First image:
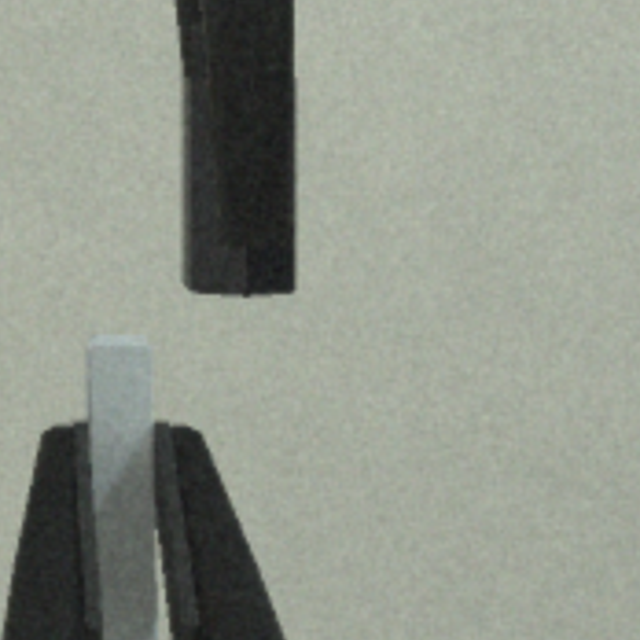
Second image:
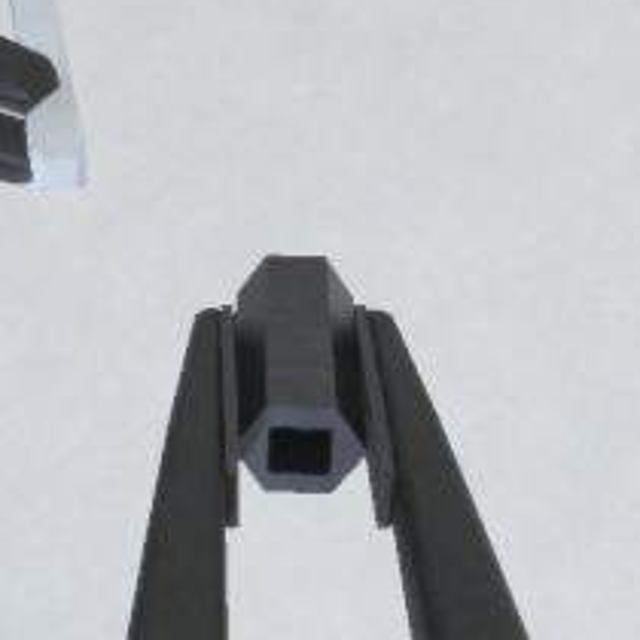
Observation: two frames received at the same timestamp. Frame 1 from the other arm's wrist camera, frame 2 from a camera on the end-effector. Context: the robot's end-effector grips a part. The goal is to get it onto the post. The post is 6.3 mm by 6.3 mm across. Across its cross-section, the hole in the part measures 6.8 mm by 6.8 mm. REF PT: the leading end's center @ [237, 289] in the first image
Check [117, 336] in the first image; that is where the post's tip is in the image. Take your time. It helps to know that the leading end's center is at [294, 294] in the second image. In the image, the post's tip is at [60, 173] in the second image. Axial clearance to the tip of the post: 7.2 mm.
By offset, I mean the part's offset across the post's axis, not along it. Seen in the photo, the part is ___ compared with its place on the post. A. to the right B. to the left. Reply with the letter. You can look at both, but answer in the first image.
A

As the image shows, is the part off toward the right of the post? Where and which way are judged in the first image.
Yes

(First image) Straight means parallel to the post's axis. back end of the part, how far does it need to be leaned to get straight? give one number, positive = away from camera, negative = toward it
+13°

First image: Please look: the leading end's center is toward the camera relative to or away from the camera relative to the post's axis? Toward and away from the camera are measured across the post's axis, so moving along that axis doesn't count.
away

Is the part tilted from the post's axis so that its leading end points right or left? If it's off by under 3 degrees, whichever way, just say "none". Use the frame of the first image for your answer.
none

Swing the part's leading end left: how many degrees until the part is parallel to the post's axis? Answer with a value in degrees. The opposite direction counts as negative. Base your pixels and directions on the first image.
-2

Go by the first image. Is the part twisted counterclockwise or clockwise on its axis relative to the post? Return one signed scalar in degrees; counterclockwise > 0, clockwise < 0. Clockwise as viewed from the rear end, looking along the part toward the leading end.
0
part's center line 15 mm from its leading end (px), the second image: [297, 383]
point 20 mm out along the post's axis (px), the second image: [78, 282]
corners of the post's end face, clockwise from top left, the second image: [37, 156], [81, 152], [83, 189], [39, 193]
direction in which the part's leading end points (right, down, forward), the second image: [0.06, -0.47, 0.88]
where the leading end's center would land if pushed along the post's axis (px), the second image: [279, 257]
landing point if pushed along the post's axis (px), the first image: [239, 352]
